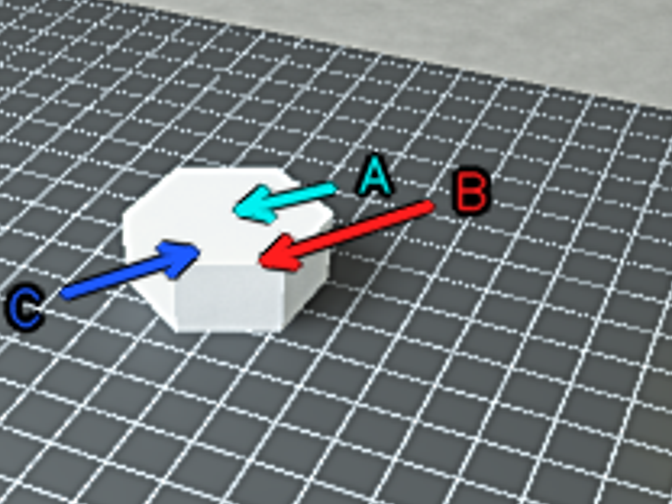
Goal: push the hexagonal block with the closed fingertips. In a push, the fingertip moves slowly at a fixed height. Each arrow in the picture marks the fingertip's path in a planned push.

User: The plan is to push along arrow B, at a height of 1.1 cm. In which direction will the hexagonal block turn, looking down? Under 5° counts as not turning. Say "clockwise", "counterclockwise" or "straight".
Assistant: clockwise
